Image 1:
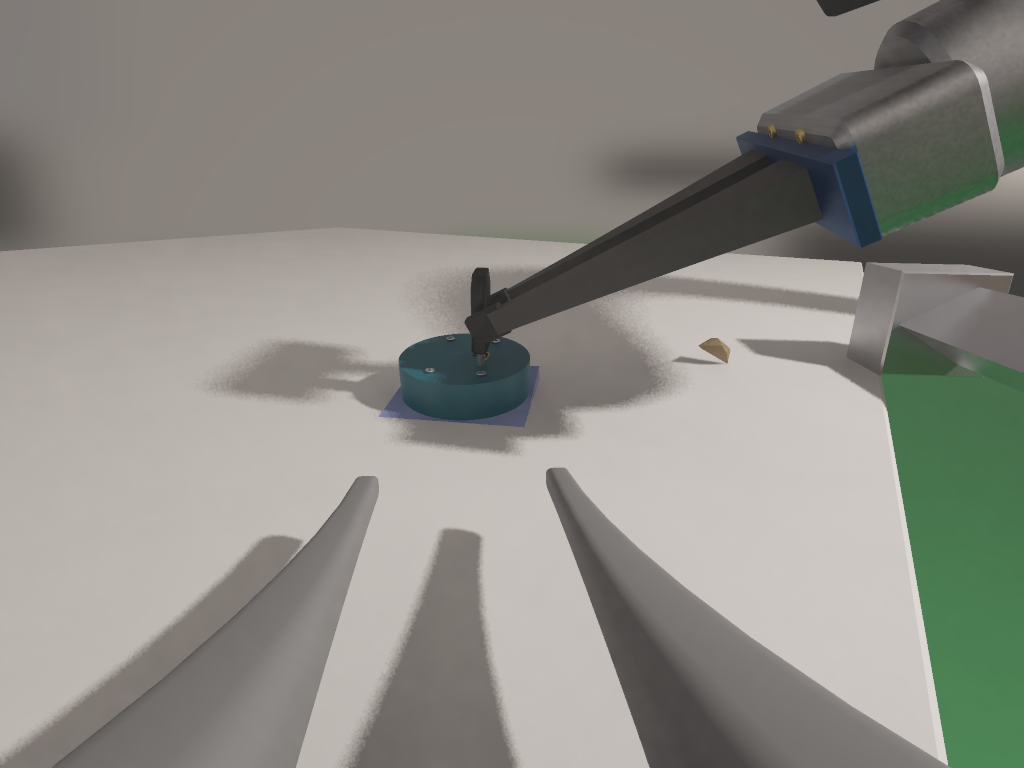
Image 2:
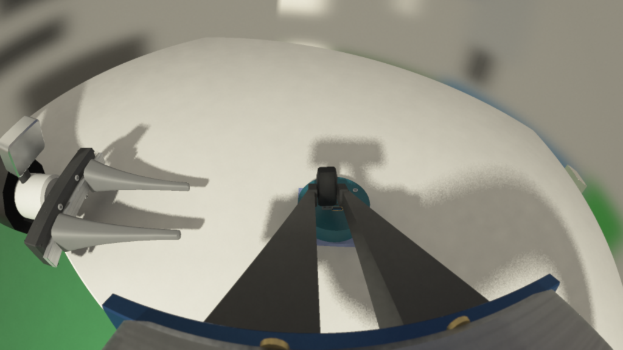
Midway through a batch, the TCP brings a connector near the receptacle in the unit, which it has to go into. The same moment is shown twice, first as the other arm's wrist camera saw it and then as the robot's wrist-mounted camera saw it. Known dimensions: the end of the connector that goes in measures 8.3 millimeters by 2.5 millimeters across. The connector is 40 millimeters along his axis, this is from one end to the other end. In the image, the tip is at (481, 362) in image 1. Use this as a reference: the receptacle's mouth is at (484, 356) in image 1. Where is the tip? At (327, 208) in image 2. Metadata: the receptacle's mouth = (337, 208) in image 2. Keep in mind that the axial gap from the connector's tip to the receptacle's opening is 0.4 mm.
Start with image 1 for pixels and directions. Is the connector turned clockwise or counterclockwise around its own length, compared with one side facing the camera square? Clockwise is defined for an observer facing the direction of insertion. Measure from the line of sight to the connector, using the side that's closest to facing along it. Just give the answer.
Clockwise
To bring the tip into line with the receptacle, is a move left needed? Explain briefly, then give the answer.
Tip at (481, 362), receptacle at (484, 356)
Gap along the axis ≈ 0.4 mm
Pushed straight in, it lands at (481, 363)
Its miss has a component of 2.8 px left
Scale that way ≈ 2.31 px/mm
Offset = 2.8 / 2.31 = 1.2 mm
=> No
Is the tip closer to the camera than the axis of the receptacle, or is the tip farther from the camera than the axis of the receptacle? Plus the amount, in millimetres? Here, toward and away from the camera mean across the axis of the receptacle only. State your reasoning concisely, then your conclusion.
Image 1: tip at (481, 362), receptacle at (484, 356)
Image 2: tip at (327, 208), receptacle at (337, 208)
Let g be the gap along the axis, d the offset away from image 1's camera, and s the offset to the right in image 1
s ≈ -1.2 mm
In image 1 it looks -2.6 mm out along the axis: 0.92 g + 0.39 d = -2.6
In image 2 it looks -7.5 mm across the axis (right is positive): 0.93 d + 0.36 s = -7.5
Solving: g = 0.4 mm, d = -7.6 mm
=> Closer, 7.6 mm
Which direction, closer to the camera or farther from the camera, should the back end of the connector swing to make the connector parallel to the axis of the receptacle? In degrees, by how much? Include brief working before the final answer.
Tip at (481, 362)
30 mm back along its center line: (480, 296)
If it were straight, that would be at (479, 294)
The difference has a component of 1.3 px closer to the camera
At about 0.74 px/mm, that's 1.3 / 0.74 = 1.8 mm
Its back end leans asin(1.8 / 30) = 3° that way, so its tip points farther from the camera
=> Farther, 3°
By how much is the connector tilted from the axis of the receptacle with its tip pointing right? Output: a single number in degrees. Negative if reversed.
-1
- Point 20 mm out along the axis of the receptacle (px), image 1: (483, 312)
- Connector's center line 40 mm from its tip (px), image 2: (326, 169)
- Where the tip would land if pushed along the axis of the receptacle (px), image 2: (327, 209)
